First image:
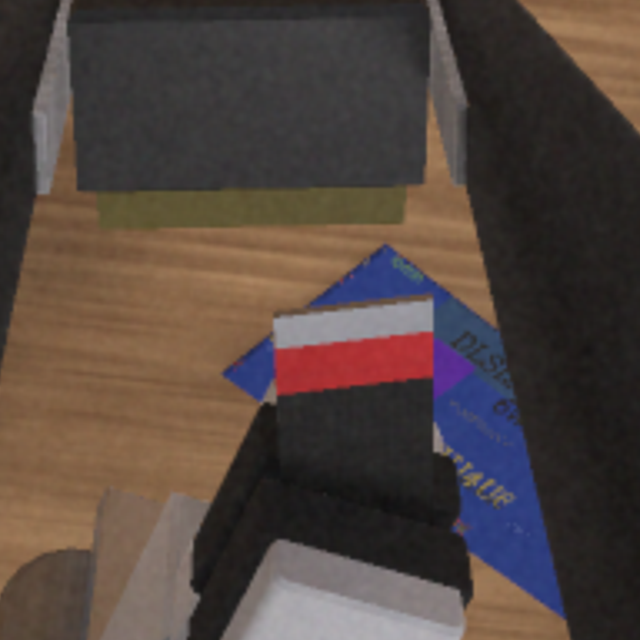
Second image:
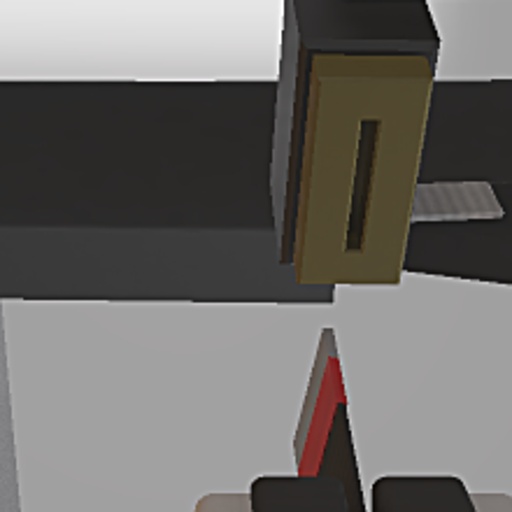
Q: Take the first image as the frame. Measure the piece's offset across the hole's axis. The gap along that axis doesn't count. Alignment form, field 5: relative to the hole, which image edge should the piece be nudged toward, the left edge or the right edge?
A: Left edge

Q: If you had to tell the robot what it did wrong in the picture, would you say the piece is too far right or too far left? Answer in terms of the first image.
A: I'd say it's too far right.

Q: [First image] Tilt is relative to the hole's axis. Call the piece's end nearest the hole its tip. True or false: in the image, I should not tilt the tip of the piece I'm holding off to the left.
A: True

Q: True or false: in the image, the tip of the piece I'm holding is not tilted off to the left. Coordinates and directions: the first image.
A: False

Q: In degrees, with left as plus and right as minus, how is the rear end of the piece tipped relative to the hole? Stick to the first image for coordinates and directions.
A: -2°

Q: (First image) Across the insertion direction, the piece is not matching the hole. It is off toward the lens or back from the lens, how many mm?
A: Back from the lens, 7 mm.

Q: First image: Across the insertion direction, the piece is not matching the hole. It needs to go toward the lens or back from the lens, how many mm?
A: Toward the lens, 7 mm.

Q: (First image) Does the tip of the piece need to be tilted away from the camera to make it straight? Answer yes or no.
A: no

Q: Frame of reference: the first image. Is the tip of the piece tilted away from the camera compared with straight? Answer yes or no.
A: yes
